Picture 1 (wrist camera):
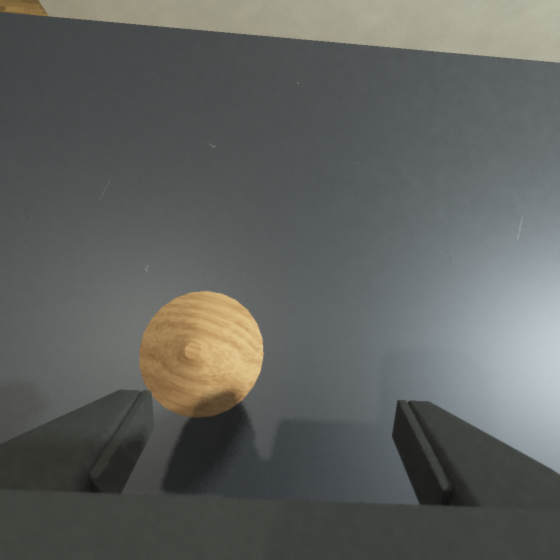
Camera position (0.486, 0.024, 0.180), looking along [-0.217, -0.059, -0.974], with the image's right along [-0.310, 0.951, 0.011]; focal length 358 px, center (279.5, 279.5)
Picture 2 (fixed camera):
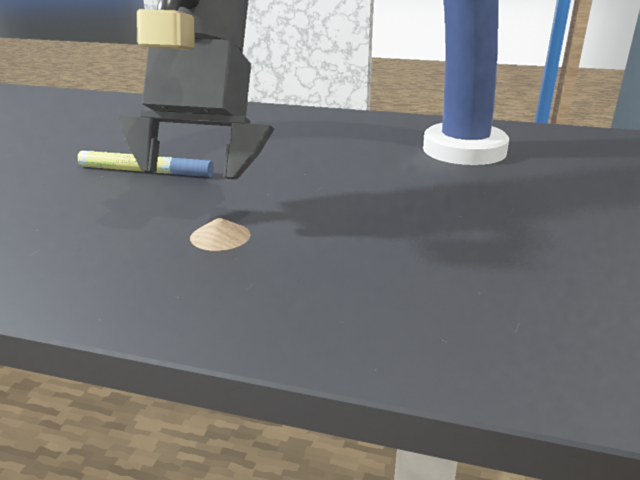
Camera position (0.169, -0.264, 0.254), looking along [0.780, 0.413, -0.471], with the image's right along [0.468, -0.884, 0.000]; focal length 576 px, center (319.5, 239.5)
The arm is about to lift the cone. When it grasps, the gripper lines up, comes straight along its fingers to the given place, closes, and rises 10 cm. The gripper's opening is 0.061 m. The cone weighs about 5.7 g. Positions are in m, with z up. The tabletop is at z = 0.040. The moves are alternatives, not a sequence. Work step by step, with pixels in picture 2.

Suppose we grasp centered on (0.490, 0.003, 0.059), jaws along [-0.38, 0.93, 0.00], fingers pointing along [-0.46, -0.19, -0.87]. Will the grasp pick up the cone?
Open fingertips: (172, 211) and (248, 214)
Their height above the table: 0.019 m
Way in: clear.
Between the pads: nothing. They close 0.004 m short of it.
Answer: No.

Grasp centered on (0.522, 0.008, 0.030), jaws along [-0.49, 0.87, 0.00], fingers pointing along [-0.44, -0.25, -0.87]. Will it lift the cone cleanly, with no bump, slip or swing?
Open fingertips: (195, 229) and (267, 228)
Their height above the table: -0.010 m
Way in: a finger hits the table at (267, 211).
Answer: No
